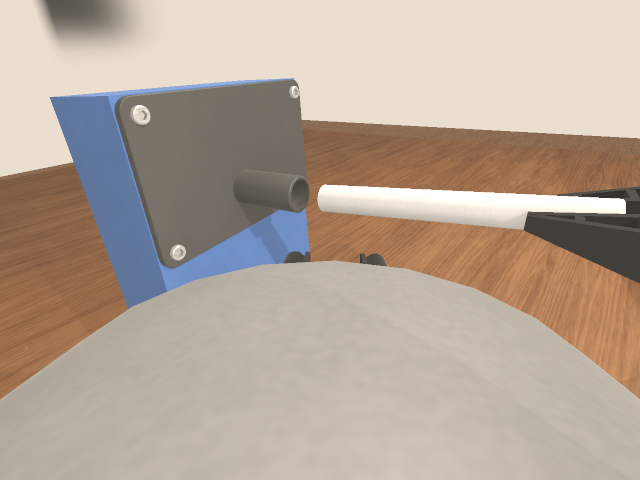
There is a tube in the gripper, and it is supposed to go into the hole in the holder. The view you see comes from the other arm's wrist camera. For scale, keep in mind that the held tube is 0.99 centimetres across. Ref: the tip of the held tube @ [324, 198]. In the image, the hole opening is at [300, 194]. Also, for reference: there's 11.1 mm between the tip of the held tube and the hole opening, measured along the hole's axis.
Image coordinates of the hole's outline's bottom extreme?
[298, 209]
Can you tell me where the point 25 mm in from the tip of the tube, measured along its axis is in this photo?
[388, 202]
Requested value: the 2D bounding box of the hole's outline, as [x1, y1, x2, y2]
[291, 179, 308, 209]
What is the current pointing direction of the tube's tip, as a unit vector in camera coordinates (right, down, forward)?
[-0.86, -0.11, 0.49]
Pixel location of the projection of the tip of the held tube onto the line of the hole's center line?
[325, 198]
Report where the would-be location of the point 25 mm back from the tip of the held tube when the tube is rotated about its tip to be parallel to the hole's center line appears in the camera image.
[388, 207]
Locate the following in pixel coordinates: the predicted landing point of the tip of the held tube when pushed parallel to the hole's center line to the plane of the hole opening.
[299, 194]
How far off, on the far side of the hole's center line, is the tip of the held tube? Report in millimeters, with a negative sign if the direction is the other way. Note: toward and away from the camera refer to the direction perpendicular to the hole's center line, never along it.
0
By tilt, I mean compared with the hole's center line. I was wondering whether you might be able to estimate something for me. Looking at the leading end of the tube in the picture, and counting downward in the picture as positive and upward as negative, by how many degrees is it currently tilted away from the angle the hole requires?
+4°
